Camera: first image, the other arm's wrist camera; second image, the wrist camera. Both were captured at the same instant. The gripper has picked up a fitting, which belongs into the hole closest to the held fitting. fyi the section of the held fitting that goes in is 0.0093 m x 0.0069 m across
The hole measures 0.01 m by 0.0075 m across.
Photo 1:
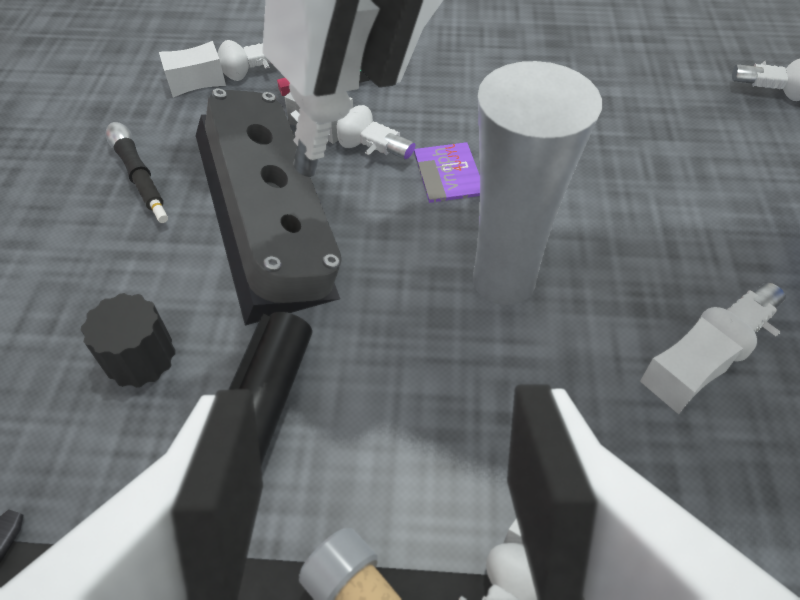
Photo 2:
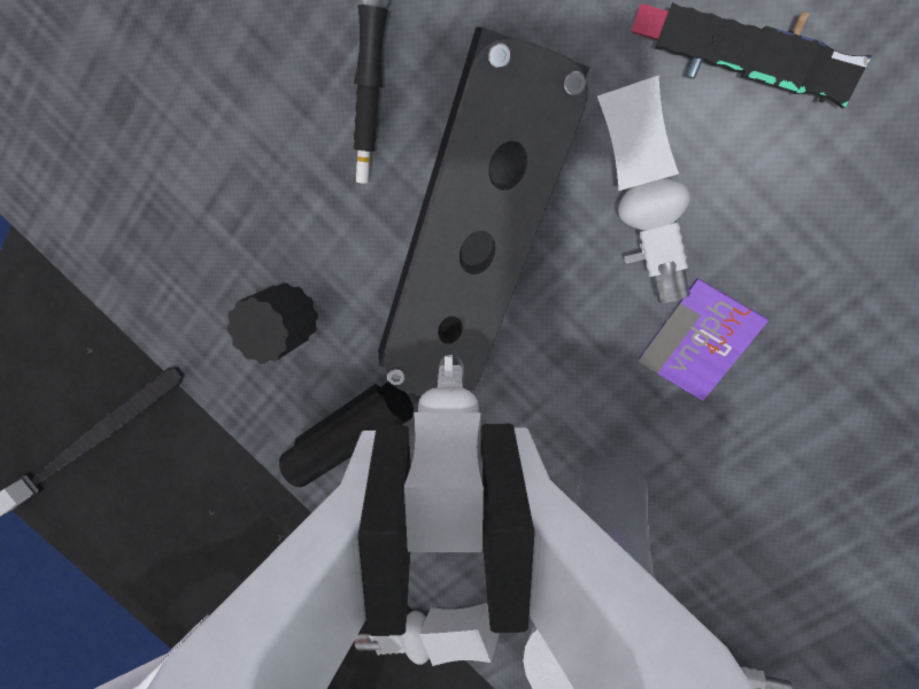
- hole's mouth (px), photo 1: [290, 223]
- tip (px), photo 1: [304, 168]
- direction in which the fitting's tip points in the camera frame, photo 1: [-0.27, 0.63, 0.73]
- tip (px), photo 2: [451, 367]
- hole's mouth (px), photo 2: [450, 330]
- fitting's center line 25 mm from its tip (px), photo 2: [449, 416]
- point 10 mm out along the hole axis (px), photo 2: [450, 343]
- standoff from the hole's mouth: 26 mm
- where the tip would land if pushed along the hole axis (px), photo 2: [450, 330]
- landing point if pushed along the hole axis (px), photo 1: [290, 223]

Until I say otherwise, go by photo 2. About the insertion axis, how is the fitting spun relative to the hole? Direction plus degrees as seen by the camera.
CCW 18°

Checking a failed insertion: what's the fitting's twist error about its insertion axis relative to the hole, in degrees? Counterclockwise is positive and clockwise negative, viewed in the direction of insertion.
18°

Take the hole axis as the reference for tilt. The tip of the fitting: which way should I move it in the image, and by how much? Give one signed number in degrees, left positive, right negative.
2°

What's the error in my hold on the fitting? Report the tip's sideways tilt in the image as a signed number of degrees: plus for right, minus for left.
2°

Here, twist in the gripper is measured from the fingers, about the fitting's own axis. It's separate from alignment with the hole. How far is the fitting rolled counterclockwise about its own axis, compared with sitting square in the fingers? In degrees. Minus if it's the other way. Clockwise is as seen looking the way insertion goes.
0

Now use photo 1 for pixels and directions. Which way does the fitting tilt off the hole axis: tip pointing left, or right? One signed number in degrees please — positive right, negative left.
1

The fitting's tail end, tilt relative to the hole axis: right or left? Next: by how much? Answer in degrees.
1 deg left
